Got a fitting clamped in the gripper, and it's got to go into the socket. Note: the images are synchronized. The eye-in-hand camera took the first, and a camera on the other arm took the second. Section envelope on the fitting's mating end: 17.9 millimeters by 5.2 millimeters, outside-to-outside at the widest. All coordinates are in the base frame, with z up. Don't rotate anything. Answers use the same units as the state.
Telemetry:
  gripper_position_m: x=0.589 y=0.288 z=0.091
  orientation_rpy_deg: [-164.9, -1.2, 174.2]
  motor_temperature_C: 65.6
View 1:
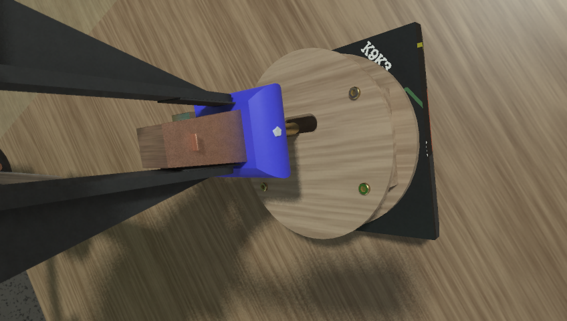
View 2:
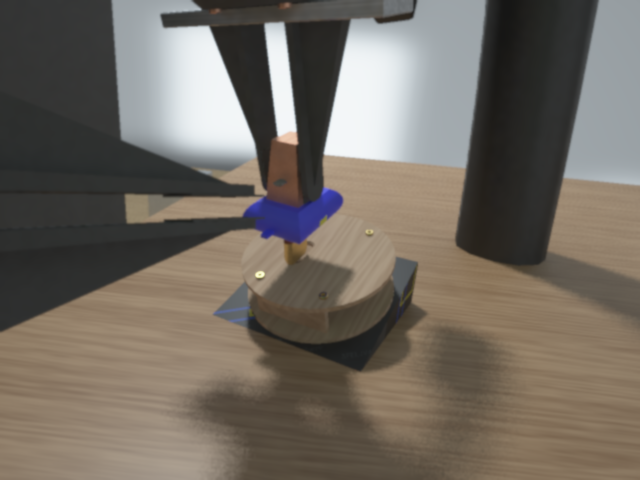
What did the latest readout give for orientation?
[-164.9, -1.2, 174.2]
